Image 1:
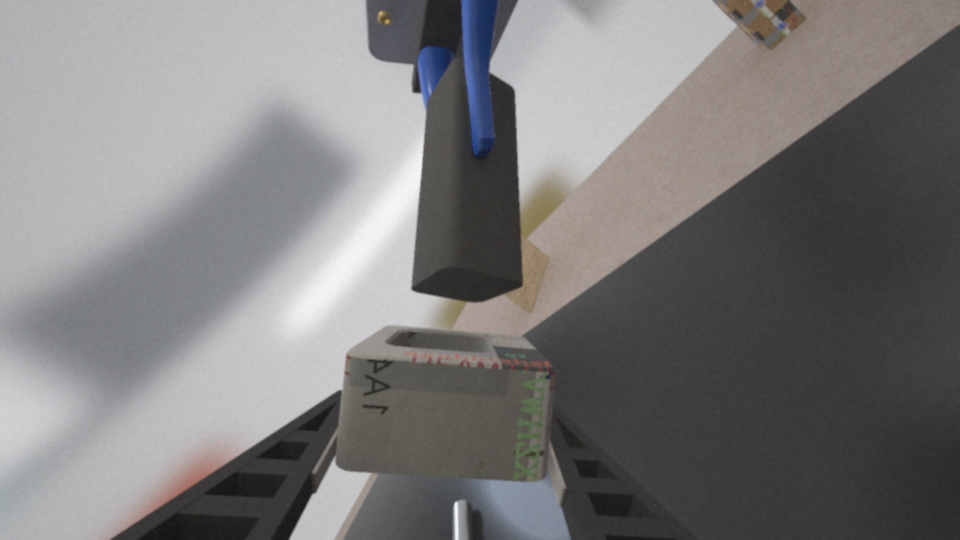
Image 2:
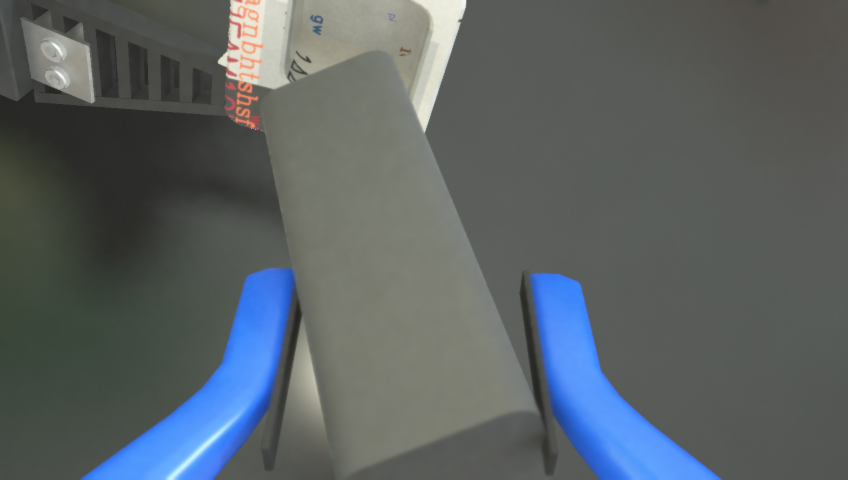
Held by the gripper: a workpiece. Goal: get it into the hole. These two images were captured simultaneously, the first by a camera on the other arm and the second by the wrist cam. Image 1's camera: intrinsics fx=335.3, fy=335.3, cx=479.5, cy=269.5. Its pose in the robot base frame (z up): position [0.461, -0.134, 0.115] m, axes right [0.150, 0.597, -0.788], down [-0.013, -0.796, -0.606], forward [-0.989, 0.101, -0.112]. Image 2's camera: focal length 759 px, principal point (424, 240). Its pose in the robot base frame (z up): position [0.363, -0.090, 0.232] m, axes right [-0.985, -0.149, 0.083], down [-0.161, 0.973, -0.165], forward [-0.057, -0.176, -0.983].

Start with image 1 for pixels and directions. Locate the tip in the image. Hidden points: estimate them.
(465, 287)
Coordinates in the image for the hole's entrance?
(441, 339)
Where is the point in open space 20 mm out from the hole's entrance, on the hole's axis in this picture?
(449, 262)
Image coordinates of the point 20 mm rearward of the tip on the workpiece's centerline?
(467, 221)
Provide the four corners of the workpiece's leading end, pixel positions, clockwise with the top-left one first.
(406, 290), (448, 264), (529, 284), (478, 304)
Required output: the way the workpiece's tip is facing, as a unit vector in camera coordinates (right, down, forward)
[-0.01, 0.93, -0.36]
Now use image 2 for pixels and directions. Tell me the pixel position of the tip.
(344, 121)
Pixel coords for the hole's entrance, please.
(353, 50)
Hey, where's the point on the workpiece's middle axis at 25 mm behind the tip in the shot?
(377, 226)
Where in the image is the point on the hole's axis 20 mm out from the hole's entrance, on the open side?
(336, 121)
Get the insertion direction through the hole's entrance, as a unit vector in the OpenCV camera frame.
[0.08, -0.74, 0.67]
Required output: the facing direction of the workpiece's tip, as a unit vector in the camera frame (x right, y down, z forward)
[-0.26, -0.73, 0.63]
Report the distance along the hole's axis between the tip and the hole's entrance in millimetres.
13.7 mm
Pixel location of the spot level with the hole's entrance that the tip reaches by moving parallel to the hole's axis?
(356, 74)
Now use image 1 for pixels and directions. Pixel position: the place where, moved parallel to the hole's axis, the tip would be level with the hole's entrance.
(461, 339)
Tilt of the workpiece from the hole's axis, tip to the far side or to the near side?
near side
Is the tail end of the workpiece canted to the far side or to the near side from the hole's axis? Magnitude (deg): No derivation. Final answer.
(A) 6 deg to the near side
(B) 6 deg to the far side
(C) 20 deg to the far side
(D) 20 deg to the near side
C
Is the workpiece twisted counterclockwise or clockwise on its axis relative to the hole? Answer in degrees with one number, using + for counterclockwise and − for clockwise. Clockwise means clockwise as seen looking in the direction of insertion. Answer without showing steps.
30
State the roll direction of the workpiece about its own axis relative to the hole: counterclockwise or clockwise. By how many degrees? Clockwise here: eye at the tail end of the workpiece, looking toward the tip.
30 deg counterclockwise
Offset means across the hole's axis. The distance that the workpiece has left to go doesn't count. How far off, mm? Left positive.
-5.0 mm
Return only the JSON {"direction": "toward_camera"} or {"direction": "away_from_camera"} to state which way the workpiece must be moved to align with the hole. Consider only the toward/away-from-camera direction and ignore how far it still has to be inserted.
{"direction": "toward_camera"}
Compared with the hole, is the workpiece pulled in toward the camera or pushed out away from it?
Pushed out
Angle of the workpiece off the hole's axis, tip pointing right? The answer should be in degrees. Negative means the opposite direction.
3
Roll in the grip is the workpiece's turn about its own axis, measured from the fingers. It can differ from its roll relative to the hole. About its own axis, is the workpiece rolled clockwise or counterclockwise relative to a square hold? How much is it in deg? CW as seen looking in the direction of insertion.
17 deg counterclockwise
